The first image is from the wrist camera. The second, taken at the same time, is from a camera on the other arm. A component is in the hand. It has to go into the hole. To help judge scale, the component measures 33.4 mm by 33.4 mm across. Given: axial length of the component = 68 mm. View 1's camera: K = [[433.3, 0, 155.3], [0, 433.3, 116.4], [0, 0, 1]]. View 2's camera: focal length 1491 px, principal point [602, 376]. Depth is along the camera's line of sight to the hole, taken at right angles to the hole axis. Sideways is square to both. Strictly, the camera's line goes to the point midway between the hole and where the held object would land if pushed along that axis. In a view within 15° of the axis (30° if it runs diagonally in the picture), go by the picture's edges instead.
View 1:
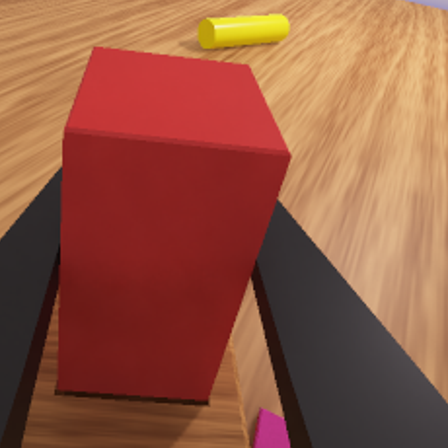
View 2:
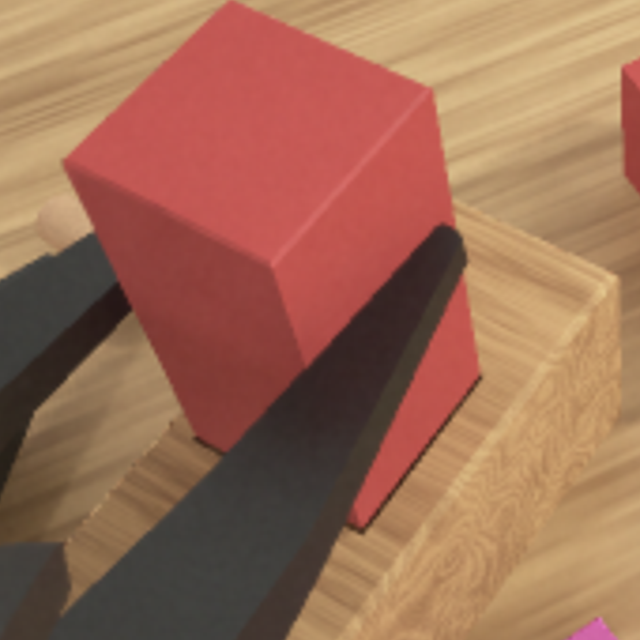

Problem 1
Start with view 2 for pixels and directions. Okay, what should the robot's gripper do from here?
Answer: It's lined up and straight, so guide it straight in.
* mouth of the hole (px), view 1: [136, 328]
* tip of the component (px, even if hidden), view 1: [136, 327]
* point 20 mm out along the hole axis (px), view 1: [145, 275]
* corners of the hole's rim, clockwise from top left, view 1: [78, 268], [197, 278], [209, 406], [53, 395]
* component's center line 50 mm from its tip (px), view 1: [162, 170]
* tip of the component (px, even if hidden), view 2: [340, 405]
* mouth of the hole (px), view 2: [339, 407]
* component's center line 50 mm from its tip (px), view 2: [277, 211]
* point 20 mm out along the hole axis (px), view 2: [317, 339]
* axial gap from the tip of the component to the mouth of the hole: 0.3 mm
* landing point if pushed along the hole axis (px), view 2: [340, 406]
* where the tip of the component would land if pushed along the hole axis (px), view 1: [136, 327]
